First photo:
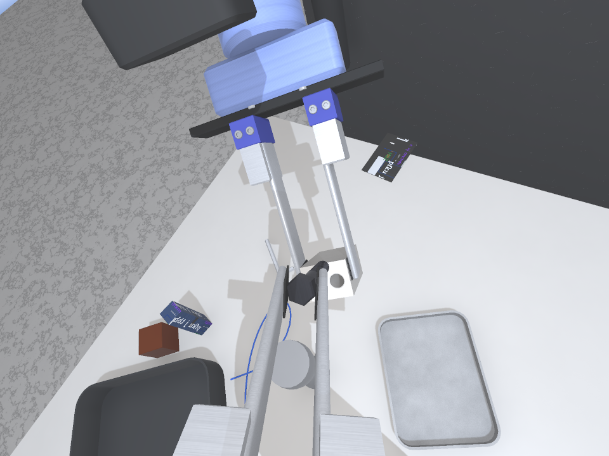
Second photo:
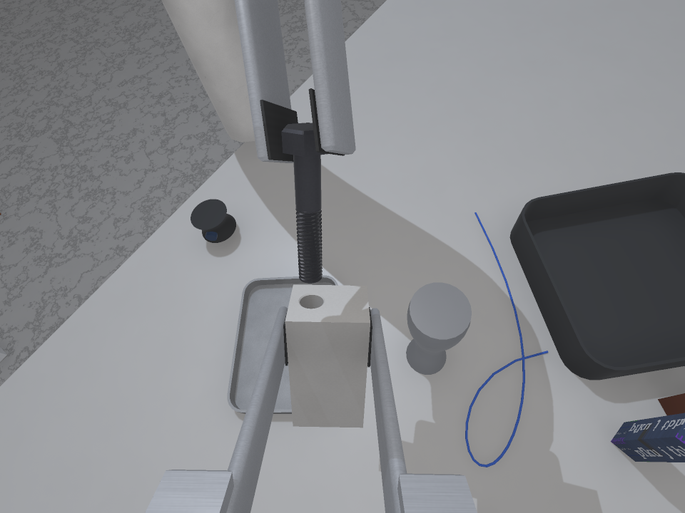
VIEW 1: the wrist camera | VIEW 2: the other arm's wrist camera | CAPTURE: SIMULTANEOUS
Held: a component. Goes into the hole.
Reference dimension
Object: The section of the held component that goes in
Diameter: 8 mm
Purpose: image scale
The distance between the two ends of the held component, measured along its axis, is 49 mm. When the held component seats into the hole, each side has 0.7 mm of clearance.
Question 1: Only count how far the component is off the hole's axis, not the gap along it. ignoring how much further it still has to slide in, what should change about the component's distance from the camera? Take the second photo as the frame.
make it farther
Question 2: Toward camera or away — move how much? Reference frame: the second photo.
14.6 mm away from the camera.
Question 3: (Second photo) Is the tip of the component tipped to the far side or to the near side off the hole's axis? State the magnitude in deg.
0 degrees
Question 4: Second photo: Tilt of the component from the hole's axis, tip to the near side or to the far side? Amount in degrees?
0 degrees
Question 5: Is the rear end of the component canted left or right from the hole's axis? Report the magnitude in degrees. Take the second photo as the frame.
0 degrees
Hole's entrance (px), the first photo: x=336, y=281
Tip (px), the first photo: x=322, y=267
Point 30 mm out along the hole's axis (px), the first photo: x=327, y=295
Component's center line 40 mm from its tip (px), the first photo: x=304, y=286
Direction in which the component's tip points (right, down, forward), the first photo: [0.27, -0.12, 0.96]
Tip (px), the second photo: x=310, y=277
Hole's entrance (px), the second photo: x=311, y=300
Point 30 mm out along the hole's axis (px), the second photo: x=309, y=232
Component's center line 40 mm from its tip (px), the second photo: x=307, y=158
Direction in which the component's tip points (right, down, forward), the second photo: [-0.02, 0.87, 0.49]
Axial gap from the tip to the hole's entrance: 20.2 mm
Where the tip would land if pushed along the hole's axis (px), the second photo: x=312, y=324
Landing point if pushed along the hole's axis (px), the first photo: x=329, y=260
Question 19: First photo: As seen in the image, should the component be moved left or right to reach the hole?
Right
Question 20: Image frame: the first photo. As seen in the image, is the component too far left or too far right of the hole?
Too far left
